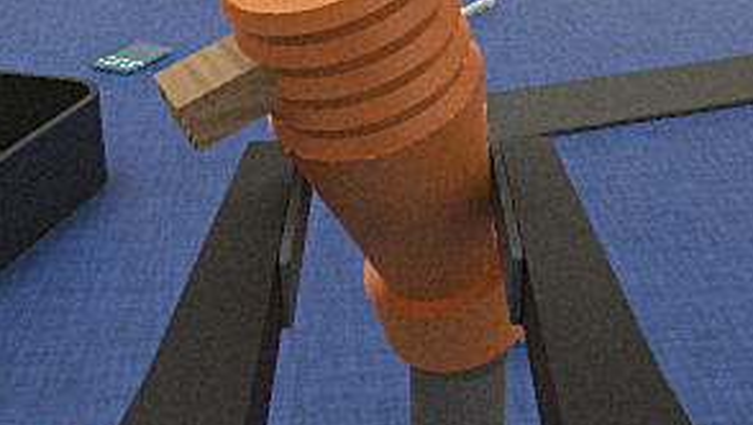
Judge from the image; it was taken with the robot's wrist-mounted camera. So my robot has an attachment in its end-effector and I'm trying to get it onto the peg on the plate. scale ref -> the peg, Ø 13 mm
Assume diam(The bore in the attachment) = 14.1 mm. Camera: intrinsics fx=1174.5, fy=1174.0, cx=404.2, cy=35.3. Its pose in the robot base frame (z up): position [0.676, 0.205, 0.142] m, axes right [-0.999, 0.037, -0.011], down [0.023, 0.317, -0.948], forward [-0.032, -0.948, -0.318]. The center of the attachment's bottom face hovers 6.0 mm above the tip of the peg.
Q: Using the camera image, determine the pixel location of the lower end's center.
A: [459, 312]

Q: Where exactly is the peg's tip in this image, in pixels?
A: [458, 351]

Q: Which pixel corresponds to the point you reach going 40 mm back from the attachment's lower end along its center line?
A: [368, 69]

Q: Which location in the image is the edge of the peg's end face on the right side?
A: [507, 352]

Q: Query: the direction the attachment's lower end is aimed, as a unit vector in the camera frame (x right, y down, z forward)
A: [0.28, 0.80, 0.52]

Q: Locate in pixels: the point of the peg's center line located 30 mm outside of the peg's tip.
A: [459, 142]

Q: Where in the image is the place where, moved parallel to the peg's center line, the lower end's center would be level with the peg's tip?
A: [458, 351]

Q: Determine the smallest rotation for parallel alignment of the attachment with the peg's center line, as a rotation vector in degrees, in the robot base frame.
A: [14, -16, 0]

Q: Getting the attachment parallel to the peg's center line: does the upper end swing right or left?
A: right

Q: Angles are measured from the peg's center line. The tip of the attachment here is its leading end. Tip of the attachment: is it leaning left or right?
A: Right.

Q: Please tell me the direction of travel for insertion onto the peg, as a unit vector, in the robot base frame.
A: [0.00, 0.00, -1.00]

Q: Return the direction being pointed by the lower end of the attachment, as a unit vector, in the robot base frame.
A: [-0.28, -0.23, -0.93]

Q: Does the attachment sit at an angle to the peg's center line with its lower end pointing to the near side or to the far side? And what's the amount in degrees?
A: far side, 15 degrees

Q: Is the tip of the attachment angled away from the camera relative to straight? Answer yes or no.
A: yes

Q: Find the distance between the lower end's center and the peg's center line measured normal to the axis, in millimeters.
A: 0.2 mm
